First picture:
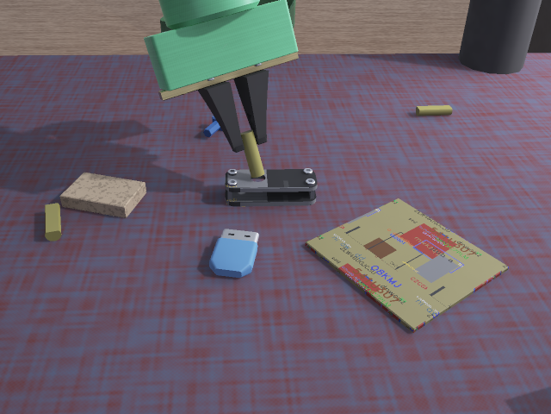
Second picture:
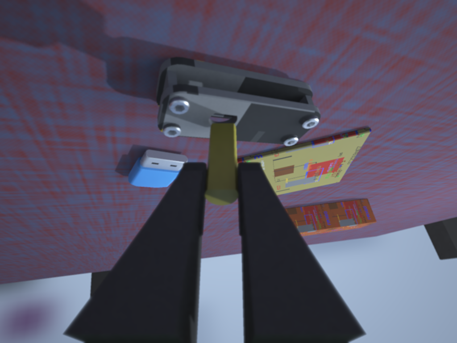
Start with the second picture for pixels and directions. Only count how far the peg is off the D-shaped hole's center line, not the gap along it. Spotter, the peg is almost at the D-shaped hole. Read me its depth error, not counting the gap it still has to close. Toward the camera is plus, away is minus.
-1.4 mm

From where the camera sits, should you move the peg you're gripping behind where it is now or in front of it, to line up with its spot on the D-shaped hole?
In front

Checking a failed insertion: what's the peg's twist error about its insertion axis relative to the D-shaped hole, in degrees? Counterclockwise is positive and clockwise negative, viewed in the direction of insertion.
20.0°

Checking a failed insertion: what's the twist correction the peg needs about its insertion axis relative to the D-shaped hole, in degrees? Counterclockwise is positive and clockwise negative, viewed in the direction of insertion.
-20.0°

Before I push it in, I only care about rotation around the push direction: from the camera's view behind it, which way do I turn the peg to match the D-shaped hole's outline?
Clockwise

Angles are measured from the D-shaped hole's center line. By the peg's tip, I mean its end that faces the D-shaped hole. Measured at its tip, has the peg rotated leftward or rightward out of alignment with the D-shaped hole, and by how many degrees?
Rightward, 6.7°

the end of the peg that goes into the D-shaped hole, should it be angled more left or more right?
left

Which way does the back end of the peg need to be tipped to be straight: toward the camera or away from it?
The back end needs to be tipped away from the camera.
